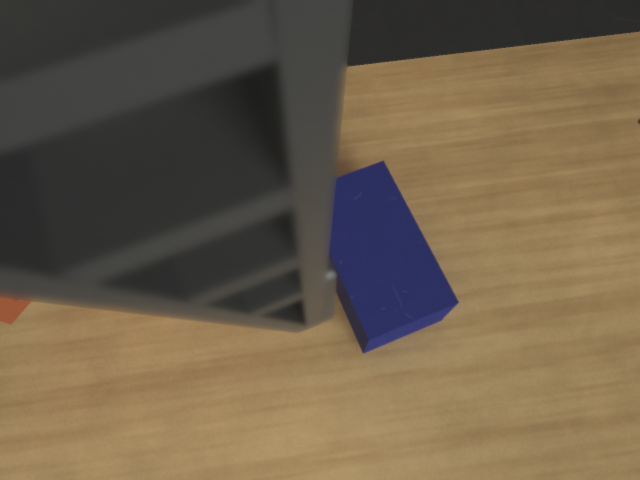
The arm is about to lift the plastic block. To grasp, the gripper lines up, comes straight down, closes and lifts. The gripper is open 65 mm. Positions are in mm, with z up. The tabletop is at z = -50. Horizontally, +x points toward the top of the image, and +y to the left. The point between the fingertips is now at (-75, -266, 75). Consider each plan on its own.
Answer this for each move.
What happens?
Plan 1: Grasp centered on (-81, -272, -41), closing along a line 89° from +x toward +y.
A finger catches its edge, and pushes it aside.
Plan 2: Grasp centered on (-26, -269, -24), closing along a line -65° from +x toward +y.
A finger hits the plastic block on the way in.
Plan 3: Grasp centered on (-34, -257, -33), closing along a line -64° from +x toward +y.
It's held firmly, and lifts cleanly.
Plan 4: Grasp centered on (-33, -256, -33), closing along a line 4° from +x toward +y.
A finger hits the plastic block on the way in.
